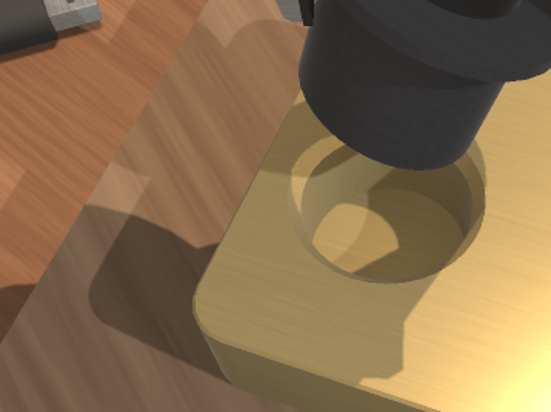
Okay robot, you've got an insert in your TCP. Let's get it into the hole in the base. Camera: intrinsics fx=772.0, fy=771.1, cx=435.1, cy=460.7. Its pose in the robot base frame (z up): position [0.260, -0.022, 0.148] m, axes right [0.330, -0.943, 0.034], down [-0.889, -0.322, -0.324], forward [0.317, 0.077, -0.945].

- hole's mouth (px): (386, 197)
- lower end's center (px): (390, 96)
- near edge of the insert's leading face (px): (395, 167)
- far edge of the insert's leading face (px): (385, 32)
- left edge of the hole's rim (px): (299, 199)
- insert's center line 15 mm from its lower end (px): (424, 12)
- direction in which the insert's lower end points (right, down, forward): [-0.37, 0.40, 0.84]
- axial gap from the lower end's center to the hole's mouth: 13.2 mm
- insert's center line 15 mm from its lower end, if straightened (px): (387, 13)
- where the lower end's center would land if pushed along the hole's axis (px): (391, 155)
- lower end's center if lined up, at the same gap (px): (384, 142)
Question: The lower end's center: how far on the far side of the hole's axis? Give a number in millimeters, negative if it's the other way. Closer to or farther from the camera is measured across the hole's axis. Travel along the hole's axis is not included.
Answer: 8.8
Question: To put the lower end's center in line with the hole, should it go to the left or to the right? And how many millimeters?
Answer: left, 1.1 mm
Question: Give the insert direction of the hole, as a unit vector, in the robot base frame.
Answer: [0.00, 0.00, -1.00]
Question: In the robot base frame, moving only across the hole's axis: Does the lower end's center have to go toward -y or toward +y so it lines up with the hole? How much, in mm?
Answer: -y, 2.3 mm
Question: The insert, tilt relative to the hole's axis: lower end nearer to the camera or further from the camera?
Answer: nearer
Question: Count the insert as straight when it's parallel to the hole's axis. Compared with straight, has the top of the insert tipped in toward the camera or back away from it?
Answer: It has tipped 5 degrees back away from the camera.
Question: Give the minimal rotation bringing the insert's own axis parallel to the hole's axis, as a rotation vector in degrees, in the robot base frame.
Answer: [-17, -12, 0]
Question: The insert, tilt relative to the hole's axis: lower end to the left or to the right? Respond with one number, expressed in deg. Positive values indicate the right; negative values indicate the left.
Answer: -20
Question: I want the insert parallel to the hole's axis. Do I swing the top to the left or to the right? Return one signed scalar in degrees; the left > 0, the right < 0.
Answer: 20
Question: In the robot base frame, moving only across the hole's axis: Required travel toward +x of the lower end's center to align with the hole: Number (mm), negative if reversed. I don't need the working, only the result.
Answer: -8.5
